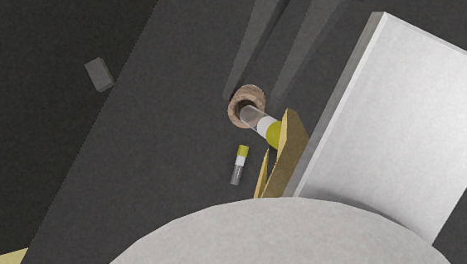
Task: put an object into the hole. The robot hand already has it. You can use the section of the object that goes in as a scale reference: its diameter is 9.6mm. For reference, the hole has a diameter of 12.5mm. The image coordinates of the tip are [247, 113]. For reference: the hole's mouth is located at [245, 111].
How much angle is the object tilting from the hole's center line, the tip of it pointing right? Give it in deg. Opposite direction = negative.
-28

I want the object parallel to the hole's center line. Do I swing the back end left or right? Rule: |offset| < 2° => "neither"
Left
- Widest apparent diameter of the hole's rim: 24 px
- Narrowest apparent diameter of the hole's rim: 22 px
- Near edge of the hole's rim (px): [249, 100]
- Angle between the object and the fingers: 29°
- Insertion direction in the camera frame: [-0.03, -0.21, 0.98]
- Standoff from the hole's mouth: 2.6 mm
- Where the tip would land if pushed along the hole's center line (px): [247, 112]
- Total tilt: 29°
